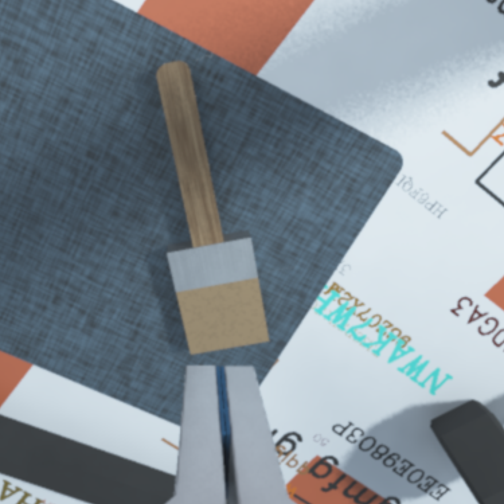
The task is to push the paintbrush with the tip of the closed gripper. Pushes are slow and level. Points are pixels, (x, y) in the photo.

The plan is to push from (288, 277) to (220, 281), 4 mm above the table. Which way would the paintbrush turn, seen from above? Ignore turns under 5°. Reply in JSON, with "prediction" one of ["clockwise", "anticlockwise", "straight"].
{"prediction": "clockwise"}
